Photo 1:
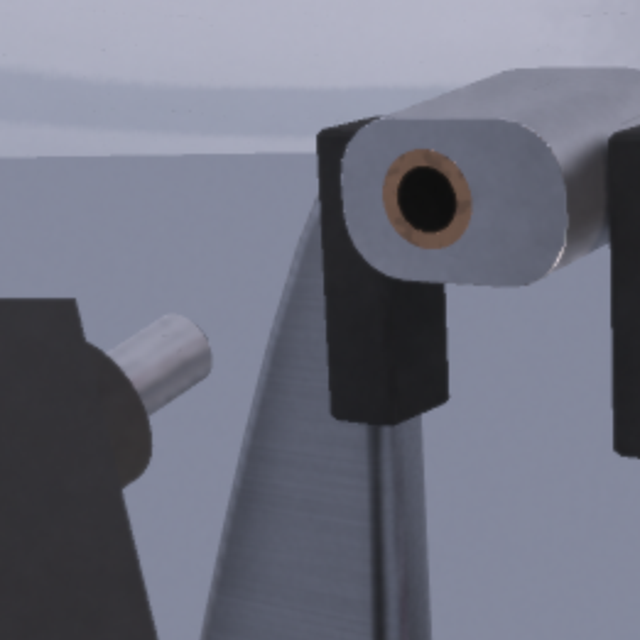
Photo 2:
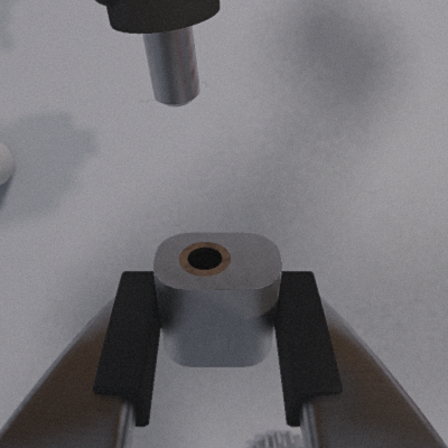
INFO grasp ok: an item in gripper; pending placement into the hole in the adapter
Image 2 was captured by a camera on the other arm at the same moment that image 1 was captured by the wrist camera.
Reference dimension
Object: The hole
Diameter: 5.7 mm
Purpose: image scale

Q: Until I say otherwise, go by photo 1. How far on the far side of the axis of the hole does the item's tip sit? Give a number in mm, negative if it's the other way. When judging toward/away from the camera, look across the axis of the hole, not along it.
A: +3.9

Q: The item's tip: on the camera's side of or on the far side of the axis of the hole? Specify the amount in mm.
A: Far side, 3.9 mm

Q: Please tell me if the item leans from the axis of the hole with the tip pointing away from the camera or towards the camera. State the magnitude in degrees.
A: Towards, 8 degrees

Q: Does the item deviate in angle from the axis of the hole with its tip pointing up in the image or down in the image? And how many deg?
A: Up, 7 degrees

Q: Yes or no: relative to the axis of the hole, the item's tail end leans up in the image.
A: No

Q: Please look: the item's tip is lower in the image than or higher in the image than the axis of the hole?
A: Lower

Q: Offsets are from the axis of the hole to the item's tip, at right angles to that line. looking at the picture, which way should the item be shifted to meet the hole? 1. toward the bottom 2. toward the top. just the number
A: 2
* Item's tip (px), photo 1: (190, 342)
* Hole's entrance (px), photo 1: (426, 199)
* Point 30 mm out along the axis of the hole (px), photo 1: (202, 298)
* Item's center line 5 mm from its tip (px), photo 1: (145, 372)
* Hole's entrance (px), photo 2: (204, 258)
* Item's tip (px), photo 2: (178, 98)
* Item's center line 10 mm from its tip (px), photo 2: (165, 21)
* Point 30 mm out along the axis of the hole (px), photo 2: (200, 78)
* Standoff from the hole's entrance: 28.7 mm
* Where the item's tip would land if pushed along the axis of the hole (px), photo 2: (187, 275)
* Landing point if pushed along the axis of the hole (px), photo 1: (403, 244)

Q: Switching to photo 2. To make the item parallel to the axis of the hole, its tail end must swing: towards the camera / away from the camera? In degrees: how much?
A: Away, 9 degrees

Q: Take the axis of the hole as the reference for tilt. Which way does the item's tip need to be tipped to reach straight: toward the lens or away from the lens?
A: Toward the lens, by 9°.
